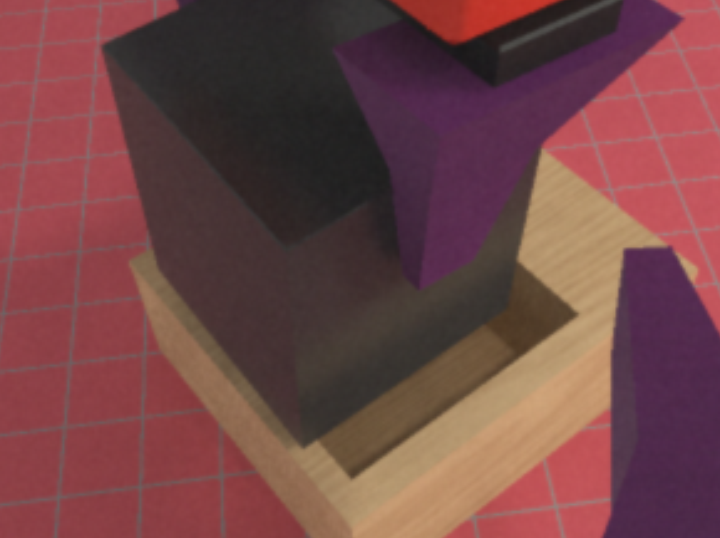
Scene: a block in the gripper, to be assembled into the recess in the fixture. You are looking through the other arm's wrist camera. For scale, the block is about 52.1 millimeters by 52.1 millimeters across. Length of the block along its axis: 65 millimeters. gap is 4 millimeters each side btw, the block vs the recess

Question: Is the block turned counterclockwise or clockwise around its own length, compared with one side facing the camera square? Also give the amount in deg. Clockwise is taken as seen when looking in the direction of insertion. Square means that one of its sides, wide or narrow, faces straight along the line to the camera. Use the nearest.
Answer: Counterclockwise, 35°
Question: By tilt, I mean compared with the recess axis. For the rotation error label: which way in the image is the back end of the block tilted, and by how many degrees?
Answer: Right, 3°
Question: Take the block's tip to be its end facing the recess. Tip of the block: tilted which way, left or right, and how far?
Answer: 3° to the left
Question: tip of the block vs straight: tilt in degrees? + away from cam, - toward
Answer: +5°
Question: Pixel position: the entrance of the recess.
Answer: [379, 300]
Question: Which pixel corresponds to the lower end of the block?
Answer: [331, 290]
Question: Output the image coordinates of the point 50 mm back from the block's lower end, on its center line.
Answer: [327, 129]
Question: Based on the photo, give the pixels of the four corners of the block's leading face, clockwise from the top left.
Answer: [158, 270], [355, 158], [506, 309], [303, 450]
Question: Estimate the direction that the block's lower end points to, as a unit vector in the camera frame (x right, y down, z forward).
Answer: [-0.04, 0.59, 0.81]
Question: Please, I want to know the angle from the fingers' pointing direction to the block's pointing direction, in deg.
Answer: 8°
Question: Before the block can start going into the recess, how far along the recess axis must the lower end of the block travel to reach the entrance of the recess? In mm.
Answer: 4.5 mm
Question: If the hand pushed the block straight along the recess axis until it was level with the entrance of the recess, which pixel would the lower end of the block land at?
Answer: [333, 303]
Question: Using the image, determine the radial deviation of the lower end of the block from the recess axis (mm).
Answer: 9.8 mm
